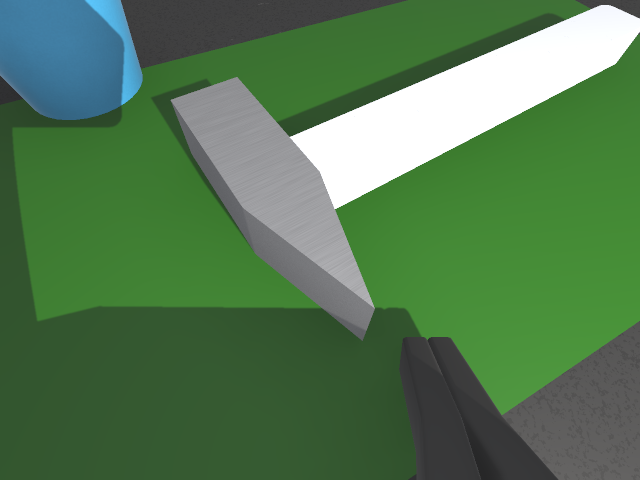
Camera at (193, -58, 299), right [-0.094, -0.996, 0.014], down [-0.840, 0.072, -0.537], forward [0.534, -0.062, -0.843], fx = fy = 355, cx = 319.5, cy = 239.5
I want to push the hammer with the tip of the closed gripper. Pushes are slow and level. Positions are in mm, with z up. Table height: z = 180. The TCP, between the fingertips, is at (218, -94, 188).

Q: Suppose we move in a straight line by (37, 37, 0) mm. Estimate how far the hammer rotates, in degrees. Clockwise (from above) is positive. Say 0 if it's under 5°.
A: 22

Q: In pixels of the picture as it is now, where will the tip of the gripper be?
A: (297, 259)

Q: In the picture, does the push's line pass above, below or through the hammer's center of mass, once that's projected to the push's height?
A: Below it

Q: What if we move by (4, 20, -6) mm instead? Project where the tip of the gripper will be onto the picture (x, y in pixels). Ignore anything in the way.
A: (356, 353)

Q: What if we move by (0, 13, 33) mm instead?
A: (405, 321)

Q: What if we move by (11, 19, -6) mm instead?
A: (357, 331)

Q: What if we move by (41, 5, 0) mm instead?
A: (384, 244)

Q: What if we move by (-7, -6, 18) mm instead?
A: (471, 360)
